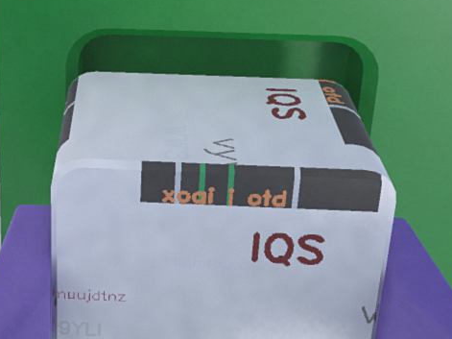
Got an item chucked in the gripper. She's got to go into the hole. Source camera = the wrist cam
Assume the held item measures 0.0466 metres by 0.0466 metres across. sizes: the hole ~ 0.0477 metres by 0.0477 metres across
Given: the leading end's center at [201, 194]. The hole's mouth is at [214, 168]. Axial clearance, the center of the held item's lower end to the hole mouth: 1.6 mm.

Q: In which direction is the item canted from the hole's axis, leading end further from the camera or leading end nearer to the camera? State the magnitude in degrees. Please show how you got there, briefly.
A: Leading end at [201, 194]
20 mm back along its center line: [210, 271]
If it were straight, that would be at [210, 271]
The difference has a component of 0.0 px nearer to the camera
At about 5.48 px/mm, that's 0.0 / 5.48 = 0.0 mm
Its tail end leans asin(0.0 / 20) = 0° that way
=> 0 degrees
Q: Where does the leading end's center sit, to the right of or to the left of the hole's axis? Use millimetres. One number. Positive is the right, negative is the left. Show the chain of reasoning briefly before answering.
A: Leading end at [201, 194], hole at [214, 168]
Gap along the axis ≈ 1.6 mm
Pushed straight in, it lands at [200, 189]
Its miss has a component of 15.6 px to the left
Scale that way ≈ 5.77 px/mm
Offset = 15.6 / 5.77 = 2.7 mm
=> -2.7
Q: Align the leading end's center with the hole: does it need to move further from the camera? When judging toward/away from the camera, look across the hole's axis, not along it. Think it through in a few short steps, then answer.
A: Leading end at [201, 194], hole at [214, 168]
Gap along the axis ≈ 1.6 mm
Pushed straight in, it lands at [200, 189]
Its miss has a component of 19.0 px further from the camera
Scale that way ≈ 4.95 px/mm
Offset = 19.0 / 4.95 = 3.8 mm
=> no
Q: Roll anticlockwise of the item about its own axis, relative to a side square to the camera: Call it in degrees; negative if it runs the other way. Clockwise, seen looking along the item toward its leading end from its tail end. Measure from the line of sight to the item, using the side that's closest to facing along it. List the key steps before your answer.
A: Across its leading end, its midline runs from [72, 189] to [332, 200]
Square to the camera, that would run from [73, 205] to [333, 183]
So it's rolled about 9° clockwise
=> -9
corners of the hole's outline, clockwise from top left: [77, 38], [370, 48], [338, 288], [76, 275]
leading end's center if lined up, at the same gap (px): [214, 174]
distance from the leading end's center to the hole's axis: 4.7 mm
